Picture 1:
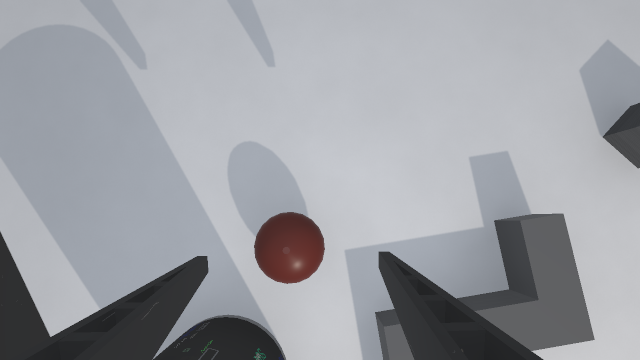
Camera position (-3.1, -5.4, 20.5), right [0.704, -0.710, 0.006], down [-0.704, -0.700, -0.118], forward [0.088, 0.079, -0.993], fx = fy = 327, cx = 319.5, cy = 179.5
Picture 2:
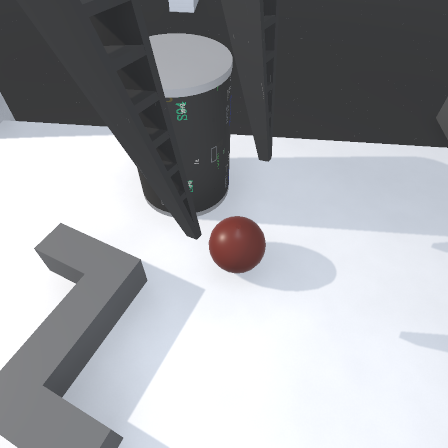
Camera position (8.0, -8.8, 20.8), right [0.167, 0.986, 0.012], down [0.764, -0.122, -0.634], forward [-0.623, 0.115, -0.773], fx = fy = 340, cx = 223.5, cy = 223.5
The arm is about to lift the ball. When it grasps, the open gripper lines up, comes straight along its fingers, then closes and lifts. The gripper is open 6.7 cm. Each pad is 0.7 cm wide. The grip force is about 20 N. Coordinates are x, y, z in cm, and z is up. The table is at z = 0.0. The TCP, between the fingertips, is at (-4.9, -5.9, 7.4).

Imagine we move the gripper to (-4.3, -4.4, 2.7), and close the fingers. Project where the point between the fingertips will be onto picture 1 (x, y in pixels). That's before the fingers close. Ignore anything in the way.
(288, 221)

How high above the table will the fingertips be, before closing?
2.7 cm

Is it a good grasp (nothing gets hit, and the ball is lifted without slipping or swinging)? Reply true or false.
false

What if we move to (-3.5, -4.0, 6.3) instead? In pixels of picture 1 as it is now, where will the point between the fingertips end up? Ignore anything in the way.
(287, 201)

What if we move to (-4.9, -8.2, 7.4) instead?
(334, 303)
